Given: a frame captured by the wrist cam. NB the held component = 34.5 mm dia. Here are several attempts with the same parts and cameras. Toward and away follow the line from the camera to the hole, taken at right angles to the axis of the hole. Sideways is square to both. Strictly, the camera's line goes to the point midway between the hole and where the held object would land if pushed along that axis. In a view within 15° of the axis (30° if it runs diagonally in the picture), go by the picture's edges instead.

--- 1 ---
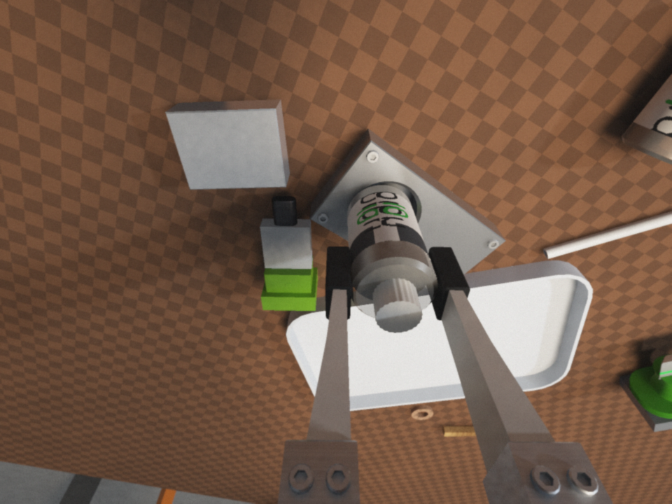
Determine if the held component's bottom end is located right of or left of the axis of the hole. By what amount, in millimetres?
left, 3.2 mm

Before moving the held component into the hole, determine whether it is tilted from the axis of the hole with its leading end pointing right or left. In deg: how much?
0.0 degrees

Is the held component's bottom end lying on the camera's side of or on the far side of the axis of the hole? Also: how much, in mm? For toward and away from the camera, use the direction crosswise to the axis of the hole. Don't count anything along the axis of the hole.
camera's side, 3.2 mm

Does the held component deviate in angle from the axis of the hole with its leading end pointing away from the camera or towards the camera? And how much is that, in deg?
0.0 degrees

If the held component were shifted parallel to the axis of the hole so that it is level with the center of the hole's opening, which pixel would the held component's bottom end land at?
x=378, y=210

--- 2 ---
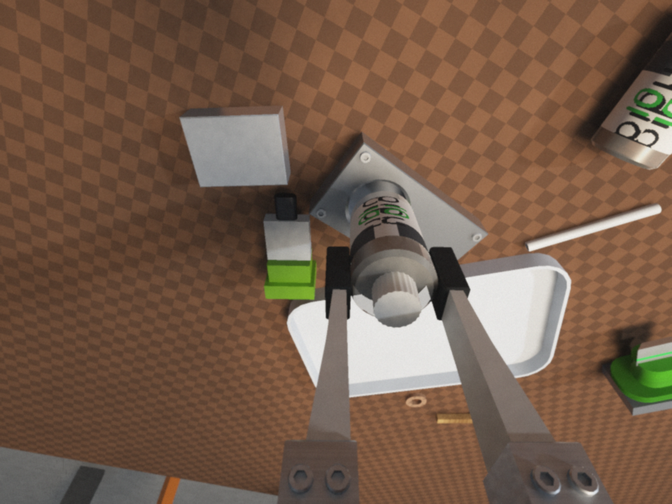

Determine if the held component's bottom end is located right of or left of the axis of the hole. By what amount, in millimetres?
right, 1.1 mm

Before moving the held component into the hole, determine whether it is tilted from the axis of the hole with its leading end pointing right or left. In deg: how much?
right, 0.5 degrees

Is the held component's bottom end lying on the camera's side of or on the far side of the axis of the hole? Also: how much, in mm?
camera's side, 4.9 mm

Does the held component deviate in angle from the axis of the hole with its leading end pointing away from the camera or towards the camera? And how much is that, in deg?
away, 6.3 degrees

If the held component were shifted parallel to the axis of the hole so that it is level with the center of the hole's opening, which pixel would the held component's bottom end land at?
x=378, y=202

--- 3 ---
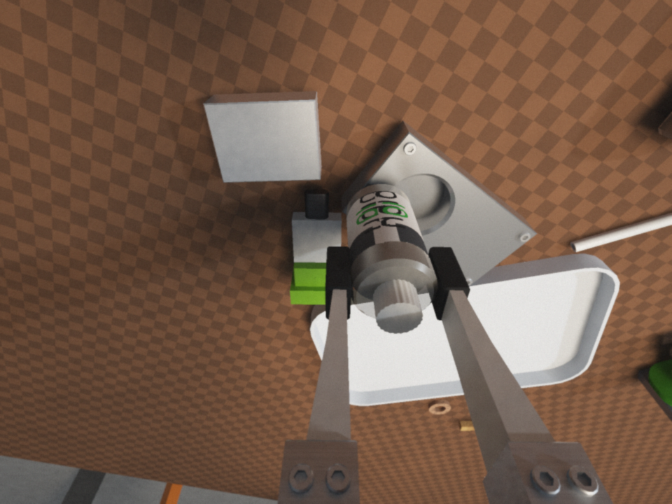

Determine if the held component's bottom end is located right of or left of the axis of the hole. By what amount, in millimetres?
left, 21.4 mm

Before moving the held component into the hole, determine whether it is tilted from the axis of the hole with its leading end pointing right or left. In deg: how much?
left, 0.2 degrees

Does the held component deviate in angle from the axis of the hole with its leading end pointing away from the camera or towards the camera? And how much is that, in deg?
towards, 0.8 degrees

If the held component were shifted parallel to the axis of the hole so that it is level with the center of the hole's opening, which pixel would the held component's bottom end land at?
x=377, y=207

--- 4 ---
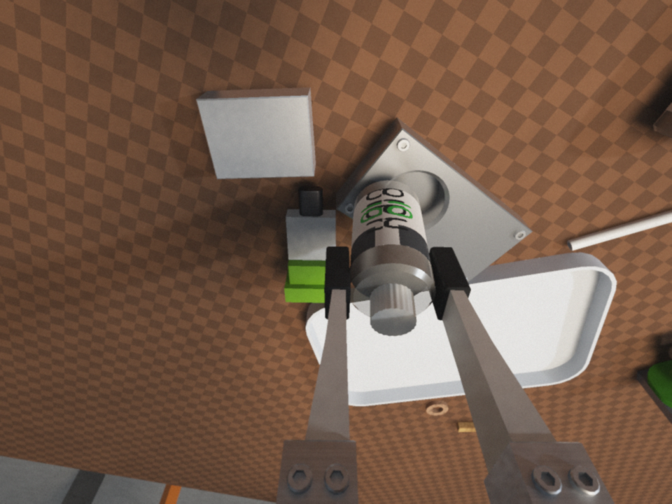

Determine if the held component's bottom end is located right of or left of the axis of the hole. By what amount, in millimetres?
left, 13.9 mm

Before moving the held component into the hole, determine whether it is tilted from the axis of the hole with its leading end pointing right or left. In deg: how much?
right, 5.5 degrees

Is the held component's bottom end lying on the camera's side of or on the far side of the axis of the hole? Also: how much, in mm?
camera's side, 6.0 mm

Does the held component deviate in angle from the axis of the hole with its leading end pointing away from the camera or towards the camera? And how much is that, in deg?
towards, 3.3 degrees

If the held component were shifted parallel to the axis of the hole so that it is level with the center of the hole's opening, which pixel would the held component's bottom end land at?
x=385, y=202

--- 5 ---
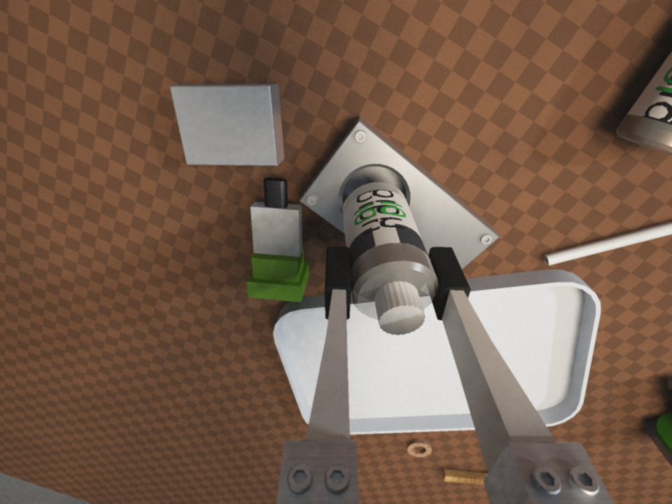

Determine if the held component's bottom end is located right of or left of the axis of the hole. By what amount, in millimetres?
0.0 mm

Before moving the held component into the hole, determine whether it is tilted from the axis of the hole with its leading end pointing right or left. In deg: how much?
left, 7.3 degrees

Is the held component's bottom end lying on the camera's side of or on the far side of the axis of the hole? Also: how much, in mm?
far side, 3.1 mm

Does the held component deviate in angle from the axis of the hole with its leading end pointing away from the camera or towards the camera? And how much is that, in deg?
towards, 12.2 degrees

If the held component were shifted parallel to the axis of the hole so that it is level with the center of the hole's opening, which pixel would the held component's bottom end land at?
x=374, y=204

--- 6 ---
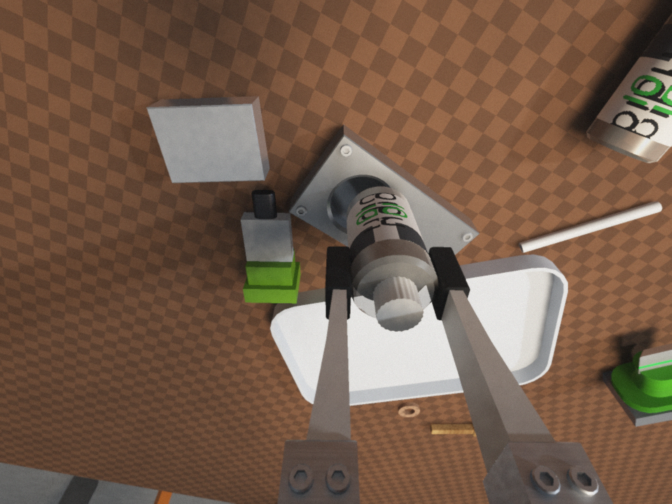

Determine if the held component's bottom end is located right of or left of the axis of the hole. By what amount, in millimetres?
right, 8.4 mm

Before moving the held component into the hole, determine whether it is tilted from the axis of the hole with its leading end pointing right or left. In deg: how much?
left, 0.7 degrees

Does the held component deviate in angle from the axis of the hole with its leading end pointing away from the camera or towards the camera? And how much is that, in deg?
away, 0.3 degrees

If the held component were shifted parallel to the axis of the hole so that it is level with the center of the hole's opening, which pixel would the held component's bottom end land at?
x=376, y=205

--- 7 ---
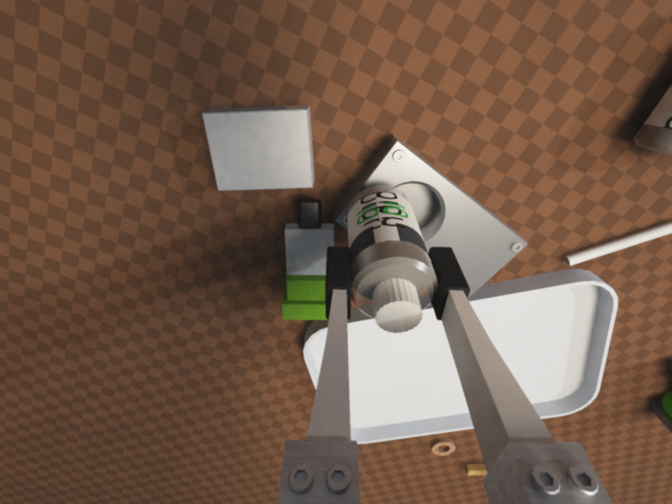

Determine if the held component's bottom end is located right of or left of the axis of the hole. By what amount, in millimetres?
left, 14.8 mm

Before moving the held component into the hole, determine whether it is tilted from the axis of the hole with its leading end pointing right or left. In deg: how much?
right, 3.9 degrees

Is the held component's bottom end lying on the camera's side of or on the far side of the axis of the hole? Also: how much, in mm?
camera's side, 10.6 mm

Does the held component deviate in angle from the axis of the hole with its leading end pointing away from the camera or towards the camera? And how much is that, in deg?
towards, 7.1 degrees

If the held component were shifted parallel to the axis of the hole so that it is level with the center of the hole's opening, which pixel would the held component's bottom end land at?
x=378, y=209

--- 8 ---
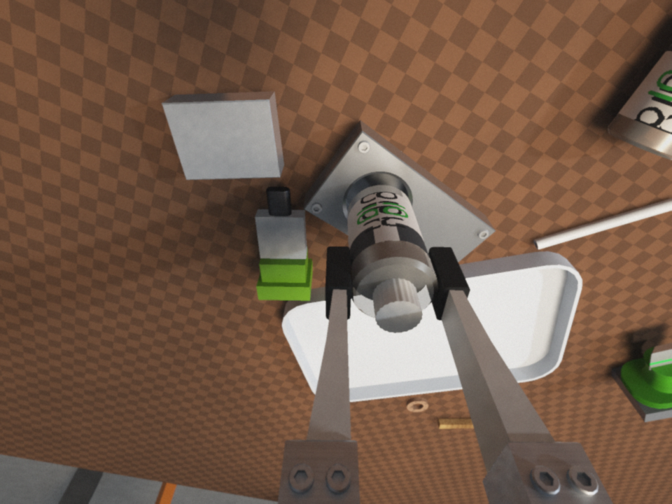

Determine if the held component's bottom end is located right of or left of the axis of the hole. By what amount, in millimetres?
0.0 mm

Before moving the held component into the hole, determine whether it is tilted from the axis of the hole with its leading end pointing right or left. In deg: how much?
0.0 degrees

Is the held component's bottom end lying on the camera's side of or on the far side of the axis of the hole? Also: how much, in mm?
0.0 mm

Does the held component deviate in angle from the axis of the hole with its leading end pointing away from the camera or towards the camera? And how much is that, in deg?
0.0 degrees

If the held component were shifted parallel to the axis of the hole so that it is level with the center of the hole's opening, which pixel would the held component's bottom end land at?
x=377, y=204
